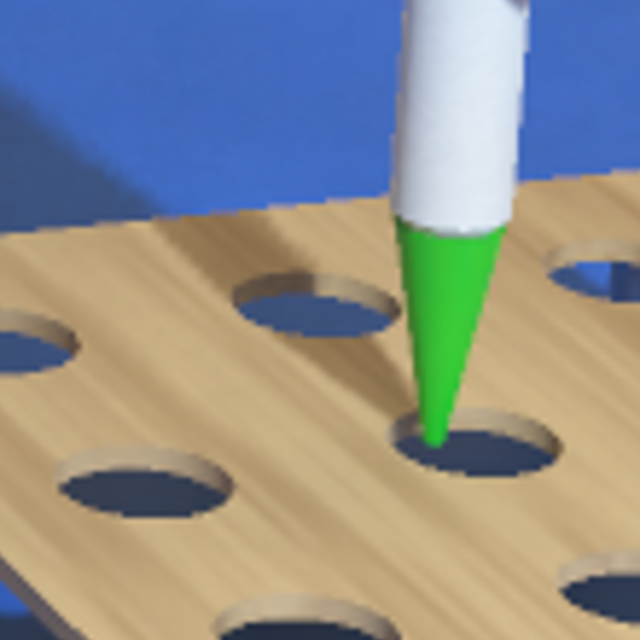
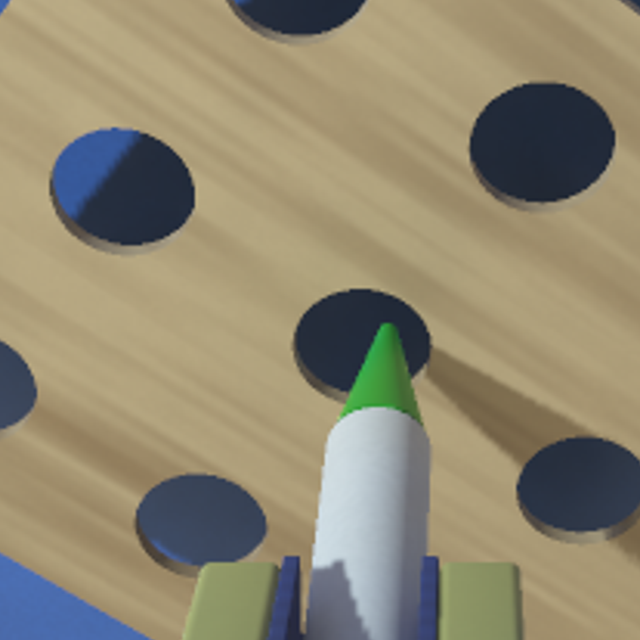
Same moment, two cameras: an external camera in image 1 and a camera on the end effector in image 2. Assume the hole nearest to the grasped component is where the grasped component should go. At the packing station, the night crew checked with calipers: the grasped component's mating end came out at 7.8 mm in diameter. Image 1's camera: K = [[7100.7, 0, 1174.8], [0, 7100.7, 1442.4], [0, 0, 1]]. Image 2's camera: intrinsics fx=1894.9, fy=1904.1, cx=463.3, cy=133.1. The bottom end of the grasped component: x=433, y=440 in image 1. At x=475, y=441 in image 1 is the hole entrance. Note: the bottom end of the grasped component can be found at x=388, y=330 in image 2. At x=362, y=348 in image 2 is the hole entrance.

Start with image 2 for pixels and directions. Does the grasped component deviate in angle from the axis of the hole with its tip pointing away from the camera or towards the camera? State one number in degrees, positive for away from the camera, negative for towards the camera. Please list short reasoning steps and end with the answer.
Tip at x=388, y=330
30 mm back along its center line: x=370, y=552
If it were straight, that would be at x=370, y=552
The difference has a component of 0.0 px away from the camera
At about 10.55 px/mm, that's 0.0 / 10.55 = 0.0 mm
Its back end leans asin(0.0 / 30) = 0° that way
Final answer: 0
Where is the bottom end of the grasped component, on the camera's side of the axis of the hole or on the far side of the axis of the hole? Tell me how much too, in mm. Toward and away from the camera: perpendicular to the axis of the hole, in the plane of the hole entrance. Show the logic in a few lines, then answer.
Image 2: tip at x=388, y=330, hole at x=362, y=348
Image 1: tip at x=433, y=440, hole at x=475, y=441
Let g be the gap along the axis, d the offset away from image 2's camera, and s the offset to the right in image 2
s ≈ 2.2 mm
In image 2 it looks -1.8 mm out along the axis: 0.56 g + 0.83 d - 0.01 s = -1.8
In image 1 it looks -0.2 mm out along the axis: 0.92 g + 0.34 d + 0.19 s = -0.2
Solving: g = 0.2 mm, d = -2.2 mm
Final answer: camera's side, 2.2 mm
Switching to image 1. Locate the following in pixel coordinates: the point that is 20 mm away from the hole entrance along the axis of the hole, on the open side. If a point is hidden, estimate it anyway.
x=496, y=174
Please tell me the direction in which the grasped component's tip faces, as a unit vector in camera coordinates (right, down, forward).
[-0.12, 0.85, 0.51]
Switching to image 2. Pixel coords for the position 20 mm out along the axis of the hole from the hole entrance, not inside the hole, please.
x=348, y=488
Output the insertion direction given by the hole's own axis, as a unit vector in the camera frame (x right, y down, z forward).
[0.01, -0.46, 0.89]
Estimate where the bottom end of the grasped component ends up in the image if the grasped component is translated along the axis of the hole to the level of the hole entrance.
x=388, y=329
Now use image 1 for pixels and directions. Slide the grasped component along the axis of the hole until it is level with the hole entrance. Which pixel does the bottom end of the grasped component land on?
x=433, y=442
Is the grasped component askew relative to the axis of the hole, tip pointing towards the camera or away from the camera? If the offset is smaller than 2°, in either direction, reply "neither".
neither
